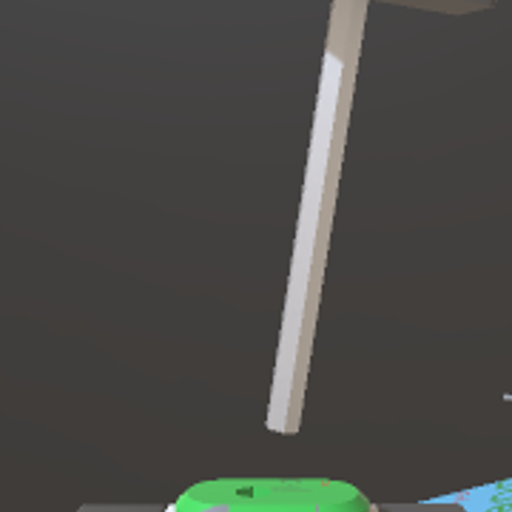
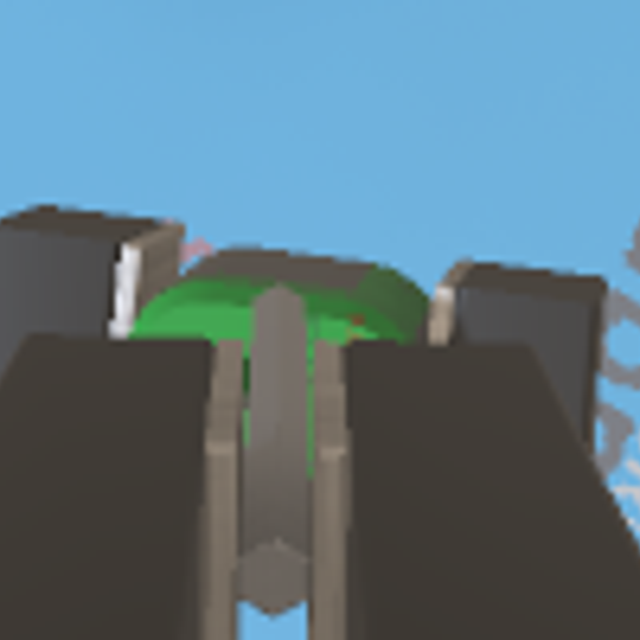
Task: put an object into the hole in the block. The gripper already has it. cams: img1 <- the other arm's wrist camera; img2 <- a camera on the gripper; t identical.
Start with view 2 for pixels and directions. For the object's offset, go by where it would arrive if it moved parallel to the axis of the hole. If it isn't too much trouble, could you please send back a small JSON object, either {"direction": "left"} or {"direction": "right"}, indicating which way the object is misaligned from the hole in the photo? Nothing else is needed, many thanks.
{"direction": "right"}
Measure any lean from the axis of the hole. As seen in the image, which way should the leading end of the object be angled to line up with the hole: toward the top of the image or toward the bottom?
bottom
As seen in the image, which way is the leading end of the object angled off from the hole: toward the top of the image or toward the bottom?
top
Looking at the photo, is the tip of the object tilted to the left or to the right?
To the left.
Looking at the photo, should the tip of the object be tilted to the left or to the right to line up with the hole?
To the right.
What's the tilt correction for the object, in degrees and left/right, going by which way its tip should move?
9° right
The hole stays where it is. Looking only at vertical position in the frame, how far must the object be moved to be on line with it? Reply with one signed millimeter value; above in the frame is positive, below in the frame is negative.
-6 mm
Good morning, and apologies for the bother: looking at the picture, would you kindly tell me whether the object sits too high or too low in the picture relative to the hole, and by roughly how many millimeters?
Too high, by 6 mm
